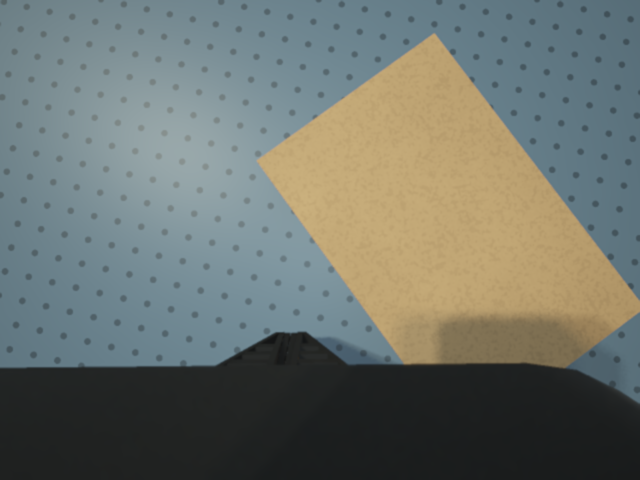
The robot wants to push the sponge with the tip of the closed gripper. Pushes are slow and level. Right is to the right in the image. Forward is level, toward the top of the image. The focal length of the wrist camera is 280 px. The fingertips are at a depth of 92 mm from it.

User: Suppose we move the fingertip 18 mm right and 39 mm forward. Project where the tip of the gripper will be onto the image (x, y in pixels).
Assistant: [344, 222]

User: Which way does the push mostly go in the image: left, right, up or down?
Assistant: up

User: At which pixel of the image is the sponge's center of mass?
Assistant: [429, 235]

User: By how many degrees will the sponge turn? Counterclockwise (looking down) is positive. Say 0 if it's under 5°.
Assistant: -19

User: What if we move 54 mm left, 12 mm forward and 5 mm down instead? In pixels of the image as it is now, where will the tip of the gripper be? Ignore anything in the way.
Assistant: [138, 299]

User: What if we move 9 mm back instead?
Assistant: [291, 365]
